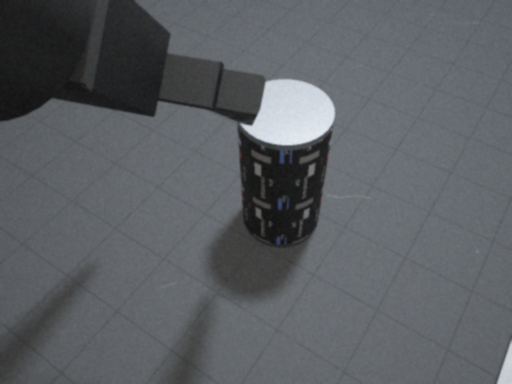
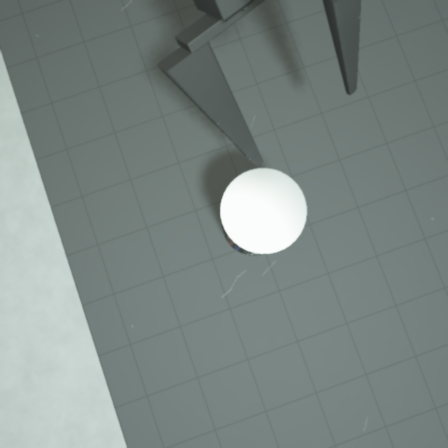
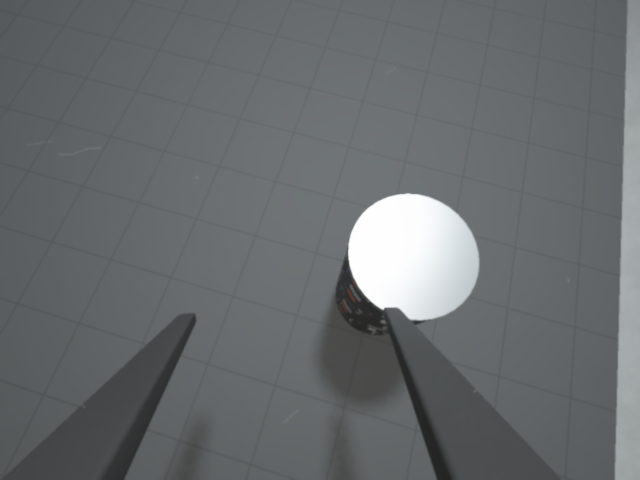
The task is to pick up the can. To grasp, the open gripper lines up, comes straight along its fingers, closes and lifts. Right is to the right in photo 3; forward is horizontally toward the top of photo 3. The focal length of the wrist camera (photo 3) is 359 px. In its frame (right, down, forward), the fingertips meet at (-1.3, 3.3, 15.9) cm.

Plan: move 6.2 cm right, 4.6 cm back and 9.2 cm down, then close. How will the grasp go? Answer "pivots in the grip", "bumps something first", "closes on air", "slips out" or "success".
closes on air
